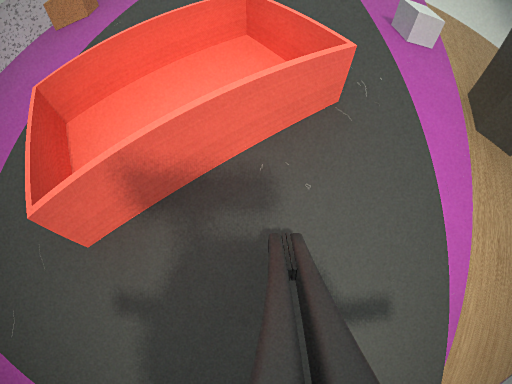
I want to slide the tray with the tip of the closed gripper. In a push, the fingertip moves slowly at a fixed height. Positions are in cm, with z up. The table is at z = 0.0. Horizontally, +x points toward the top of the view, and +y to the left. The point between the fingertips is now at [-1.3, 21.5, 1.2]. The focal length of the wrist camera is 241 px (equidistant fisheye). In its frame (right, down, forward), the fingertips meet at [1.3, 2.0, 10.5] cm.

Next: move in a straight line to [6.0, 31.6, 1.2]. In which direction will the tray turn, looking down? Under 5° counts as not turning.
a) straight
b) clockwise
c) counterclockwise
b

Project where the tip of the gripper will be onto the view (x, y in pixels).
[122, 121]

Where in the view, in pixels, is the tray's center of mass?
[176, 88]
